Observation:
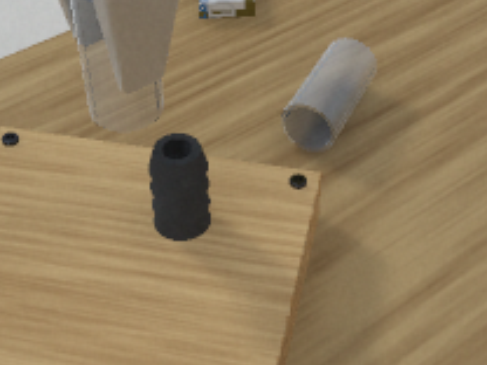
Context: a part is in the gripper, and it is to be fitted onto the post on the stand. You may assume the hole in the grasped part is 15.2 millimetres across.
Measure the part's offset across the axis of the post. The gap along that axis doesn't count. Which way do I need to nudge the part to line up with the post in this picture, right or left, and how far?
Right, 10.9 mm

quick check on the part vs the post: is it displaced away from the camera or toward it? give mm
away from the camera, 6.0 mm

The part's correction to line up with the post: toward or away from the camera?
Toward

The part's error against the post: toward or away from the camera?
Away
